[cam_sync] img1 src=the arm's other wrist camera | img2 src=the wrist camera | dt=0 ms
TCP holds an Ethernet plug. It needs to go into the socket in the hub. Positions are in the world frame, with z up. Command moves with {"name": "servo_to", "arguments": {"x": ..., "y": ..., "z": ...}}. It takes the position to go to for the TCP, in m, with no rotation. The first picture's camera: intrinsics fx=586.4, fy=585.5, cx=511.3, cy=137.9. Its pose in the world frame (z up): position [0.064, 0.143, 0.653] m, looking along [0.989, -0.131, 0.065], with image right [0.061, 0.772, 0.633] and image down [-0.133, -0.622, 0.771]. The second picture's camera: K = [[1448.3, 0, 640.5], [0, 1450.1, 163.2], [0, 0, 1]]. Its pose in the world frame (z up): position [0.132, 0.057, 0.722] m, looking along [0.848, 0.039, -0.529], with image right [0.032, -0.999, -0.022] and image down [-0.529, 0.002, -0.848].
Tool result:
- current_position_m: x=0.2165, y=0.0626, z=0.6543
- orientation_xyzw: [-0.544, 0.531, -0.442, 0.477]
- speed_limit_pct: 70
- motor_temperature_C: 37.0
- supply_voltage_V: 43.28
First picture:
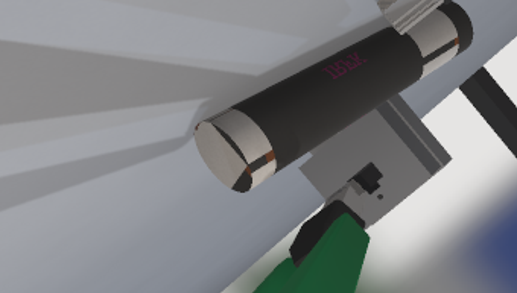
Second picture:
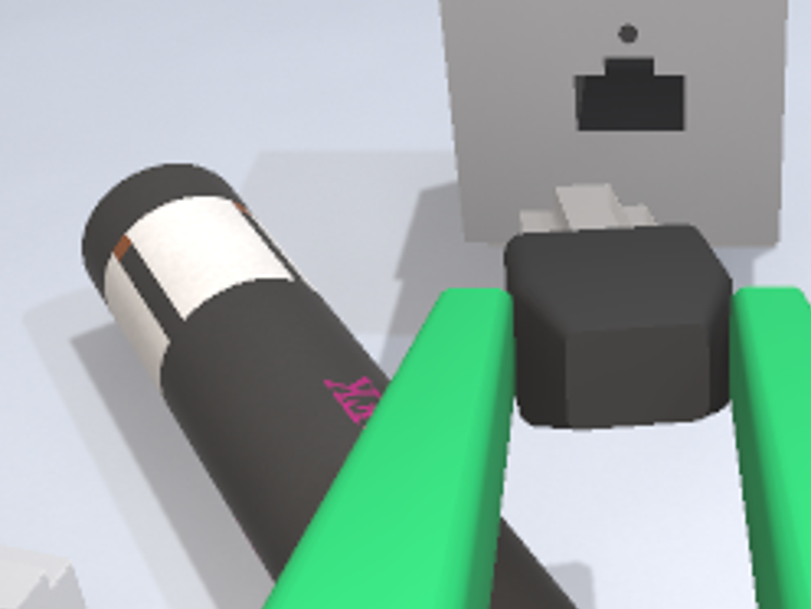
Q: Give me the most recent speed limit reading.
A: 70%
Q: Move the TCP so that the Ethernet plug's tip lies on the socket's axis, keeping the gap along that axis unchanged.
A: {"name": "servo_to", "arguments": {"x": 0.2165, "y": 0.0595, "z": 0.6526}}
